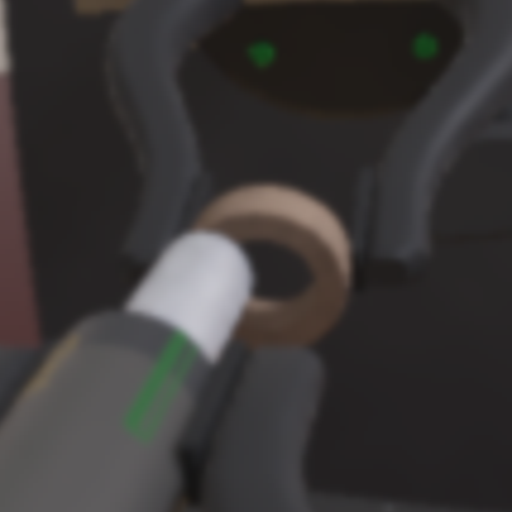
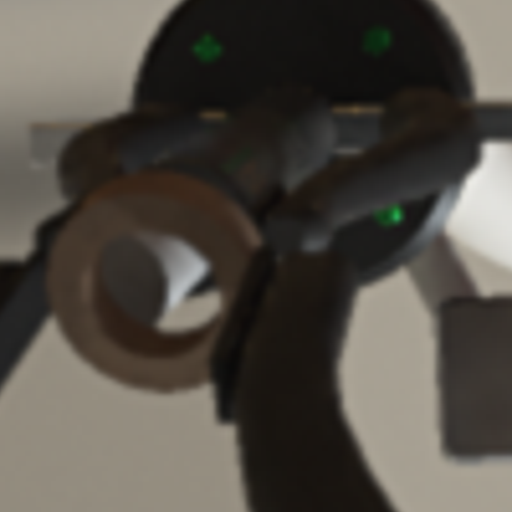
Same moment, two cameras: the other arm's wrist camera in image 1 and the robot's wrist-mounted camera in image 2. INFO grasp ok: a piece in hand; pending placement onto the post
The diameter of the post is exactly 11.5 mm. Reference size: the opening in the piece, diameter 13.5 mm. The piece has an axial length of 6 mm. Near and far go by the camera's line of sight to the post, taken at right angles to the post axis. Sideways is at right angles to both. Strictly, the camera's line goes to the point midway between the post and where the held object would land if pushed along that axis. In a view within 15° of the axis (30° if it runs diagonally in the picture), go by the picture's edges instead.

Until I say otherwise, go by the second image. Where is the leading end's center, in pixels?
(165, 269)

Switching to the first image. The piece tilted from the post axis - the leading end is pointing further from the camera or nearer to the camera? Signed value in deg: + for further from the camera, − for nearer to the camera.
9.2

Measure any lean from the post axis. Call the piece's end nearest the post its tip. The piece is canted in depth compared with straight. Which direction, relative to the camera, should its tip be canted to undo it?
Toward the camera

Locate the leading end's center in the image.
(263, 285)

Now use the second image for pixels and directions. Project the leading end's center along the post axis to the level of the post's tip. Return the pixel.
(173, 261)

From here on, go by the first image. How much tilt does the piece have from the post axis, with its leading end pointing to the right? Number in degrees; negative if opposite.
8.1

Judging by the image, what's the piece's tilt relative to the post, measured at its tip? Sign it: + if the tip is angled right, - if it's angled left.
8.1°

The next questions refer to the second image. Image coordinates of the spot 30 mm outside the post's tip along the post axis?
(27, 368)

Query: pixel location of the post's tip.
(115, 287)

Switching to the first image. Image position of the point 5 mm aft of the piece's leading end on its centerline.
(267, 264)

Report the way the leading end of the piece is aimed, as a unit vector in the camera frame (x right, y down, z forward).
[0.06, 0.53, -0.84]

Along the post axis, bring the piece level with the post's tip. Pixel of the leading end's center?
(257, 296)

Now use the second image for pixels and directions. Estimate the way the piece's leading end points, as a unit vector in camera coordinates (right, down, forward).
[-0.02, -0.34, 0.94]

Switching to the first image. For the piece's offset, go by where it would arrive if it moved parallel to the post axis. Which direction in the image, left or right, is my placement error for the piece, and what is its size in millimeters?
Right, 7 mm

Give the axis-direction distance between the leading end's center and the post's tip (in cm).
0.4

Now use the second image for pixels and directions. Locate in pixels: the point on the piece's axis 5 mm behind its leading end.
(153, 291)

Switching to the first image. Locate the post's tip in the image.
(204, 277)
